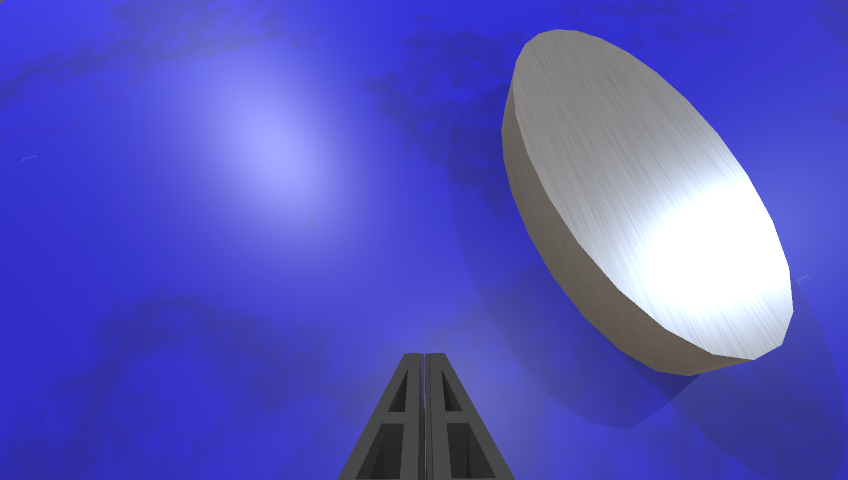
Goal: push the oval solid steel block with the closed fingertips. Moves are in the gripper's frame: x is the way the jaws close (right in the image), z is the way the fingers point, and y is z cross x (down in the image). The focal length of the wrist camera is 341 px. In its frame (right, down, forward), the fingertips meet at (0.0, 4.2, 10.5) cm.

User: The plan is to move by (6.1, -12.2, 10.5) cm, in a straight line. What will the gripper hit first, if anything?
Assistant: The oval solid steel block

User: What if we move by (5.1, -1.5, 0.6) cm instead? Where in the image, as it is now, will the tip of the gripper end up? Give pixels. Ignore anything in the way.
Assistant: (586, 322)

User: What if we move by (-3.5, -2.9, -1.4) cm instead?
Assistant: (280, 317)

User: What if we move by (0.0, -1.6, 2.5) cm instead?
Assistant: (423, 294)

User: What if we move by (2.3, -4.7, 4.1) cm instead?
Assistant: (484, 200)

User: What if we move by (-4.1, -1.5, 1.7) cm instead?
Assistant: (303, 309)
